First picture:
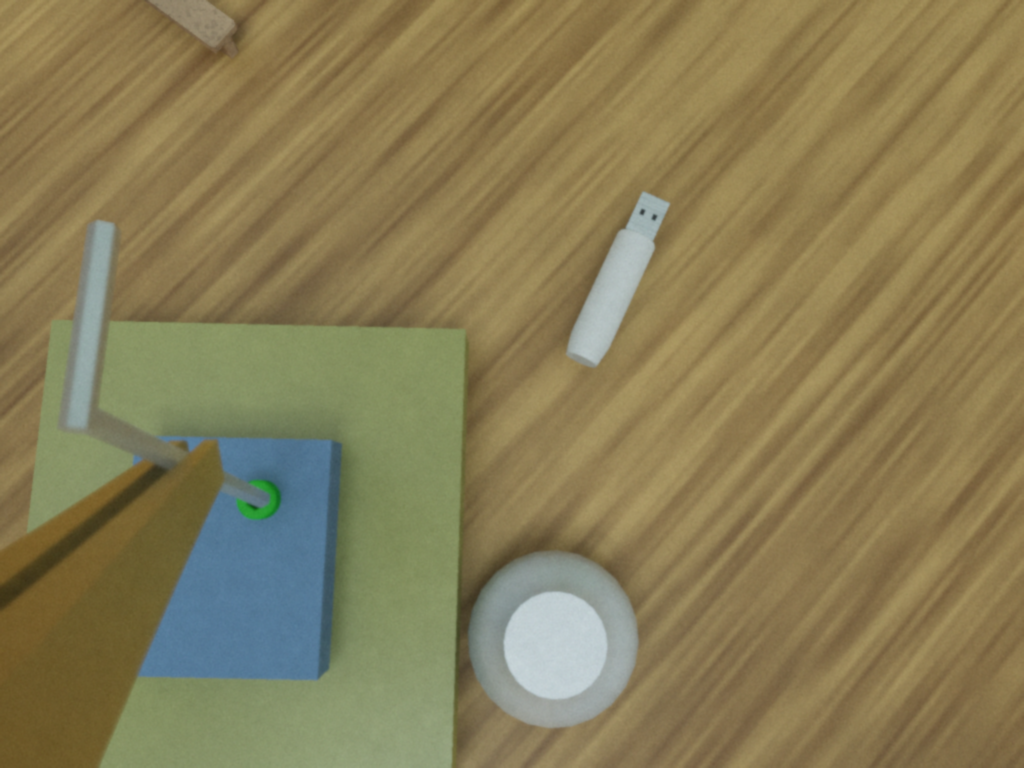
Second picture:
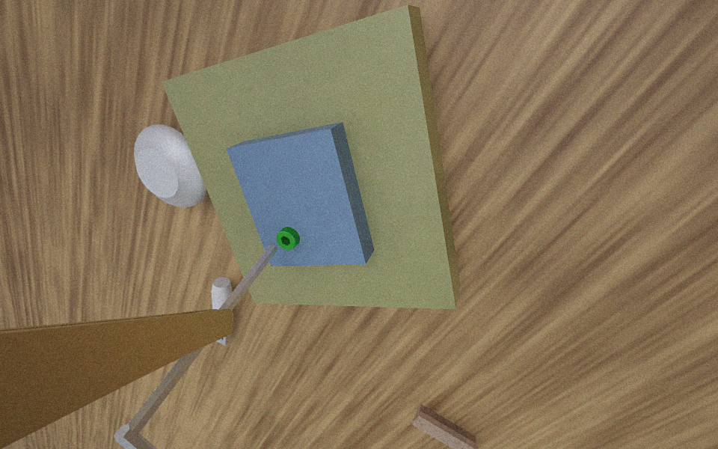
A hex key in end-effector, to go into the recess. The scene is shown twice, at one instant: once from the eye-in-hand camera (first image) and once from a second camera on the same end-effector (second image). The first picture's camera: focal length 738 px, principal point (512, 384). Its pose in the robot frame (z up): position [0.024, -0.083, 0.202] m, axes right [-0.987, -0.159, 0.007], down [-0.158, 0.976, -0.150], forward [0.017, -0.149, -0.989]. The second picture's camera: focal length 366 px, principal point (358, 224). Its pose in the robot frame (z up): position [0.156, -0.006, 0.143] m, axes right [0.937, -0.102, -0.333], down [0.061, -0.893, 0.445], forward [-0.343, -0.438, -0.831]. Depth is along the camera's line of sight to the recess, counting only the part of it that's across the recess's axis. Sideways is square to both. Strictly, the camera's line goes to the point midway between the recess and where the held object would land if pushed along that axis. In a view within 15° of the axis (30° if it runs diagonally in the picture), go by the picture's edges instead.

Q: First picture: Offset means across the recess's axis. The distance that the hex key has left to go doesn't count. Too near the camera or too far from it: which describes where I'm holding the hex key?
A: Too near the camera.
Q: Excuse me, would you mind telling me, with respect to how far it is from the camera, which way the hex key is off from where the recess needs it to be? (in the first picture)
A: Too near the camera
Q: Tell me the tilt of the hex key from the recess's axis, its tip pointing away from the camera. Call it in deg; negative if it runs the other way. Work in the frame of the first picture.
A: 1
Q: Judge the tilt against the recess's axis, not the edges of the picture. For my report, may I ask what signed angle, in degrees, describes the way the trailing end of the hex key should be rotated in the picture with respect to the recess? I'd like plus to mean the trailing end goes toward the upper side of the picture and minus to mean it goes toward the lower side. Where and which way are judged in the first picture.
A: -8°
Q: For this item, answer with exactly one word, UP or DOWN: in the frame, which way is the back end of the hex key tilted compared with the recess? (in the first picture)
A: UP
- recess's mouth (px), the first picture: (255, 499)
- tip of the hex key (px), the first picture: (262, 499)
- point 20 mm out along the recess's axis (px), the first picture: (221, 500)
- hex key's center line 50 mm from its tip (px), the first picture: (160, 452)
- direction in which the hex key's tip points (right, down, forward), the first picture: [-0.02, 0.29, 0.96]
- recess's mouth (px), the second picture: (285, 241)
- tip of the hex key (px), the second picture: (273, 247)
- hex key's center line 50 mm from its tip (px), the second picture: (190, 355)
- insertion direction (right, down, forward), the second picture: [0.33, -0.45, 0.83]
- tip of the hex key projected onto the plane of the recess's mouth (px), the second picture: (279, 242)
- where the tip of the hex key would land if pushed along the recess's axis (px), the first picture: (268, 499)
